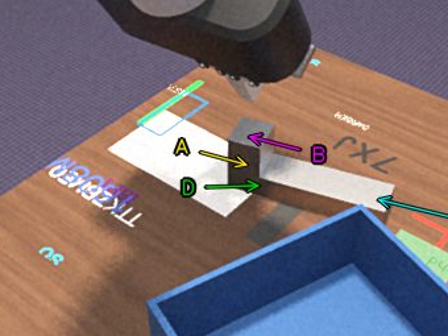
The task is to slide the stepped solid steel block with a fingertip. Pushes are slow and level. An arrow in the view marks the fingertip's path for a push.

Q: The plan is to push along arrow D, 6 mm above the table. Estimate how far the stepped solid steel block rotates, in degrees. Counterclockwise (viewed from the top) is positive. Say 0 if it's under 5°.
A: -9
